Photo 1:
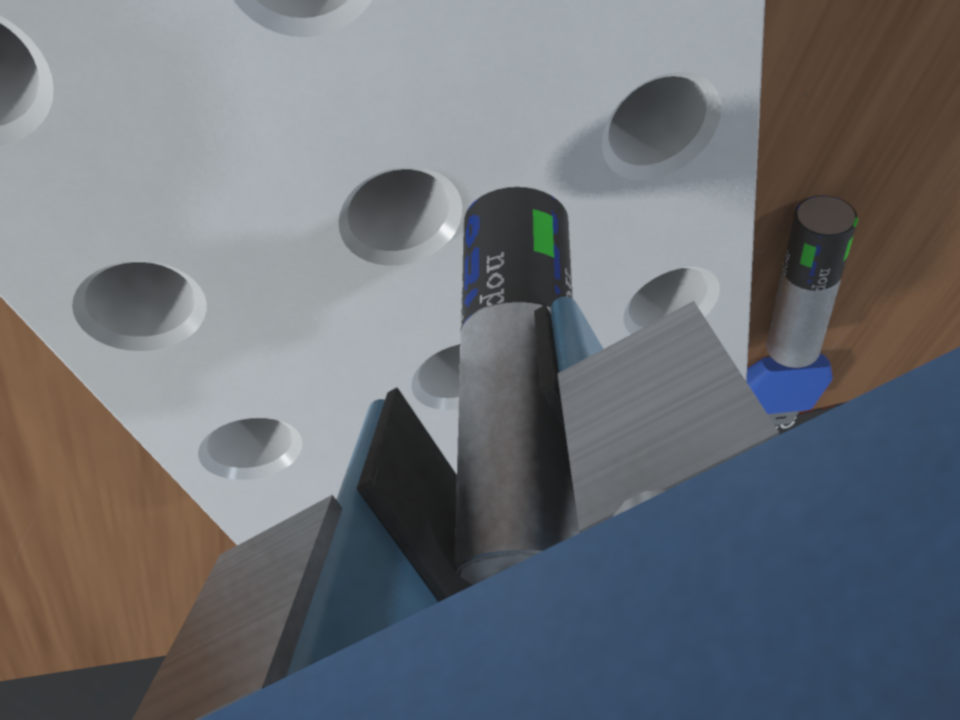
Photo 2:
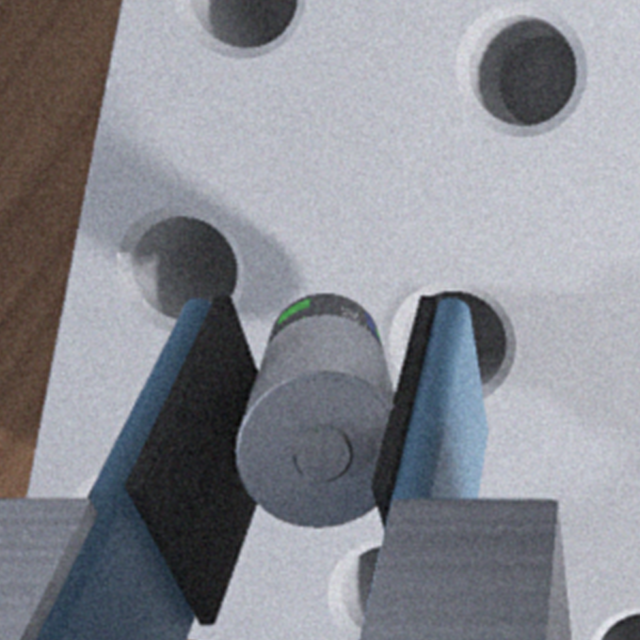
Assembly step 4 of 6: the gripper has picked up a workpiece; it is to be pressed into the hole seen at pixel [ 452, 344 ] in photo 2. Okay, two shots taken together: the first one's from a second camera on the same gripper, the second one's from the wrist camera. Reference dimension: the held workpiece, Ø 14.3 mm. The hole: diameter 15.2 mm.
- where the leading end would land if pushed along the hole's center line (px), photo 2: [348, 331]
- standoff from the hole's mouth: 10.5 mm
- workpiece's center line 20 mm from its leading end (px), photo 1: [517, 343]
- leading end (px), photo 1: [516, 221]
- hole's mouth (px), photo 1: [401, 218]
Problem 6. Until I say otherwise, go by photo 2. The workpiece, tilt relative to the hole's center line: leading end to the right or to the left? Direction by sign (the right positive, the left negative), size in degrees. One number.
-17
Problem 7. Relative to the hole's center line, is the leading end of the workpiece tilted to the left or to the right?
left
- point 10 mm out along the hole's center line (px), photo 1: [415, 264]
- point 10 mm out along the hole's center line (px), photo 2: [438, 358]
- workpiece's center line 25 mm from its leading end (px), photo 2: [324, 387]
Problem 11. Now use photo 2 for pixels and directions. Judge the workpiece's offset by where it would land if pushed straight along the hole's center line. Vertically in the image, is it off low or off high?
High
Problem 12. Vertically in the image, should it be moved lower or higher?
Lower
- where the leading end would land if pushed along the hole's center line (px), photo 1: [495, 173]
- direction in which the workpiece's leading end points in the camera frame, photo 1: [0.01, -0.85, 0.53]
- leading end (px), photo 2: [325, 345]
